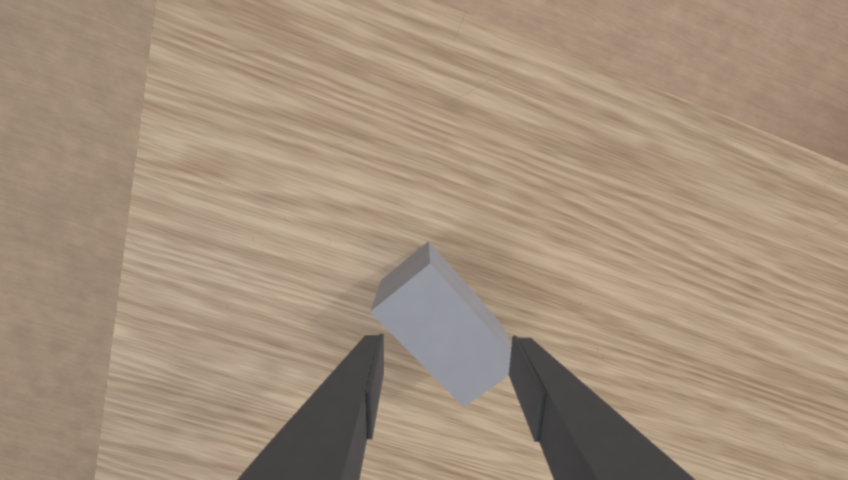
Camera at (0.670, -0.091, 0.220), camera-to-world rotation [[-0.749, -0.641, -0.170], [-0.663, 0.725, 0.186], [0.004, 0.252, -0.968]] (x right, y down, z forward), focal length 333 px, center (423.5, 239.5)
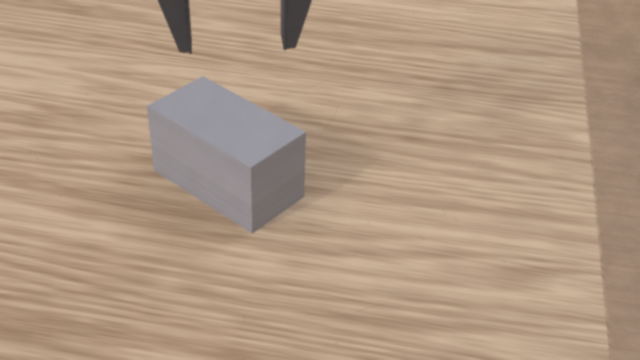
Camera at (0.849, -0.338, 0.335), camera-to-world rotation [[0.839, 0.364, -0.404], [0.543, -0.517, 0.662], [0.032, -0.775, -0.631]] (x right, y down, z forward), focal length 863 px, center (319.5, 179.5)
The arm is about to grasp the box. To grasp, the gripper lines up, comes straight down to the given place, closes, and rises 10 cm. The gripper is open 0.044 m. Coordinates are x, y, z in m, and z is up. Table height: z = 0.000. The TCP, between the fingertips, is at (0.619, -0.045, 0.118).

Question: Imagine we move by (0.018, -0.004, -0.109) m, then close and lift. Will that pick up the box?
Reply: No.
